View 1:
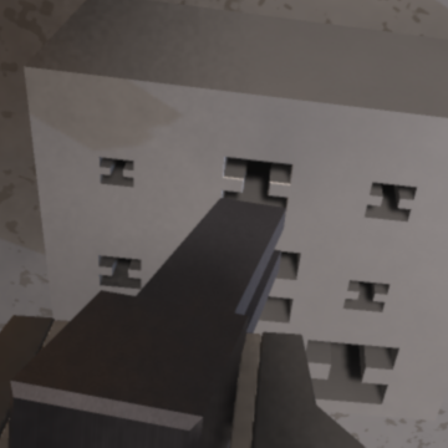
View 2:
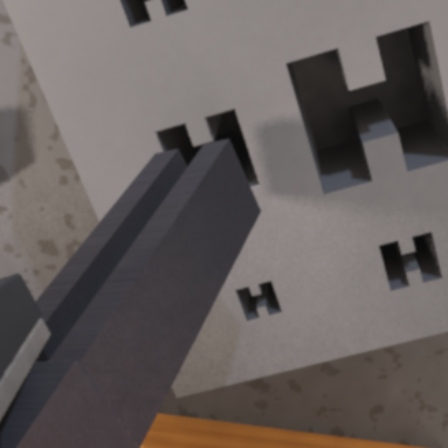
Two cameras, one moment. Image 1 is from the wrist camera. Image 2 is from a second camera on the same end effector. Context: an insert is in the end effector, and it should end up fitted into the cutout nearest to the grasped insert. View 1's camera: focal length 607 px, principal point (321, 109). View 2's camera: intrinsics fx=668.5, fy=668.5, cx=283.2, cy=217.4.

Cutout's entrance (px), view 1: (255, 187)
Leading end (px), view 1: (249, 234)
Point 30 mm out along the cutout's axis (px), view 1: (242, 281)
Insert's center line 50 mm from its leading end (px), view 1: (170, 366)
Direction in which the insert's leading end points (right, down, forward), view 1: [0.11, -0.17, 0.98]
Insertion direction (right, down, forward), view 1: [-0.01, -0.51, 0.86]
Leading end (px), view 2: (208, 182)
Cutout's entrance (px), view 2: (208, 159)
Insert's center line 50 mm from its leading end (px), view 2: (55, 417)
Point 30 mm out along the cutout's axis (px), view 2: (188, 219)
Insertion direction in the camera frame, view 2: [0.00, -0.39, 0.92]
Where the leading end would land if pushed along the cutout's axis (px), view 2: (216, 156)
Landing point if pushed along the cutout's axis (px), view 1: (255, 192)
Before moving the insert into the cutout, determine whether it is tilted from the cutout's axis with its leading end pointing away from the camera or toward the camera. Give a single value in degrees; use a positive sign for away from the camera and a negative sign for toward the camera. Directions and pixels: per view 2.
-19.2
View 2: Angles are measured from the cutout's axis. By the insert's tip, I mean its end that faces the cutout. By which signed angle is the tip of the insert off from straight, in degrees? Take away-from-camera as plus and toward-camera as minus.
-19.2°
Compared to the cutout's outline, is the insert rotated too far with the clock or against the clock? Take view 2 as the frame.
against
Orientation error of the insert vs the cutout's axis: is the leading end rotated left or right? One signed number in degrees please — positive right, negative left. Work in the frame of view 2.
10.1
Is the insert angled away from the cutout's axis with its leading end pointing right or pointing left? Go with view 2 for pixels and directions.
Right
